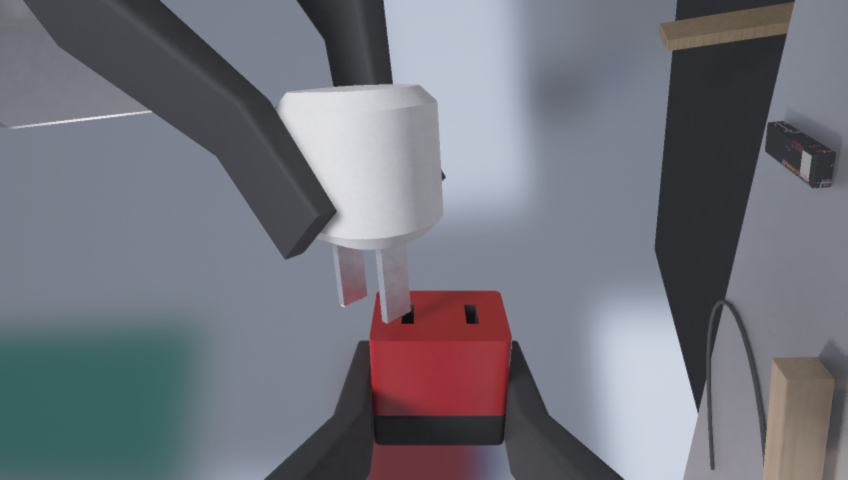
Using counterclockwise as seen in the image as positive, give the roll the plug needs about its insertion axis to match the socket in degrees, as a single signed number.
42

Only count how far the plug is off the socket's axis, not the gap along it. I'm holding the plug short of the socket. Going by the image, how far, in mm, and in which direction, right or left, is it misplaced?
13.0 mm, left

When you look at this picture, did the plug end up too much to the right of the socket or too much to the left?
left

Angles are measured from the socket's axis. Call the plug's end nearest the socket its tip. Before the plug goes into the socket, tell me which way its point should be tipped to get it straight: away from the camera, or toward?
Away

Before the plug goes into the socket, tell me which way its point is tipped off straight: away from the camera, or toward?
Toward

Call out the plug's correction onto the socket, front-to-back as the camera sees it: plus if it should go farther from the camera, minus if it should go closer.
-0.6 mm

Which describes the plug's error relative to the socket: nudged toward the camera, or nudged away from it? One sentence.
It's nudged away from the camera.

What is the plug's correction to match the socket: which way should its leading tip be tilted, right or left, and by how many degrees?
Left, 3 degrees

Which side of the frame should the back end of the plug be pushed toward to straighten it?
Right

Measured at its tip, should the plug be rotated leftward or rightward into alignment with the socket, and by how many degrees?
Leftward, 3°
